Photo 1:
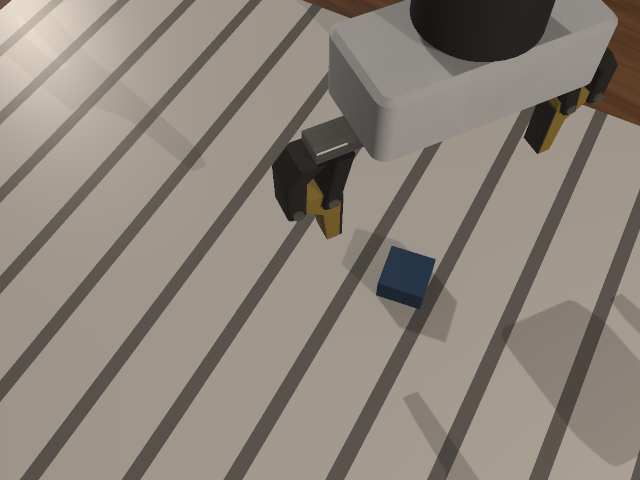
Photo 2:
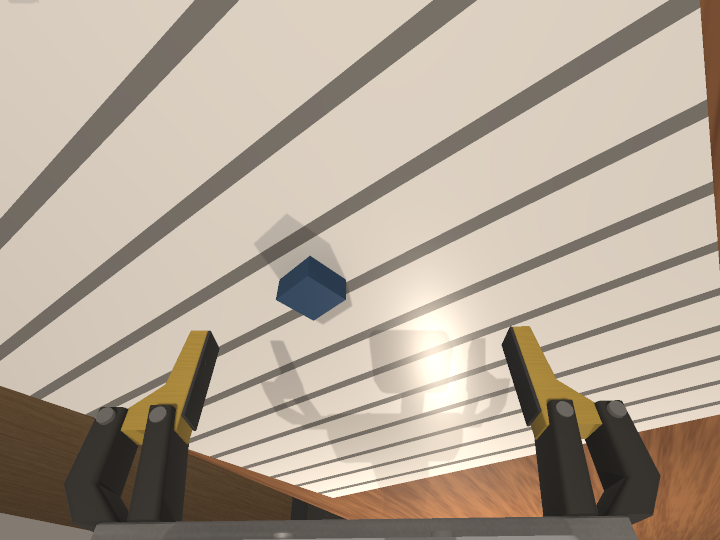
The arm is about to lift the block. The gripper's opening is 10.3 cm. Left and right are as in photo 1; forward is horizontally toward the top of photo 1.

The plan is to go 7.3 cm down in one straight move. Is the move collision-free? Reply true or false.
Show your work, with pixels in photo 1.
Path of the gripper's tip: (436, 183) to (417, 262)
Height above the table: 4.6 cm to -2.6 cm
After 4.7 cm, a finger hits the table at (503, 194).
Answer: false
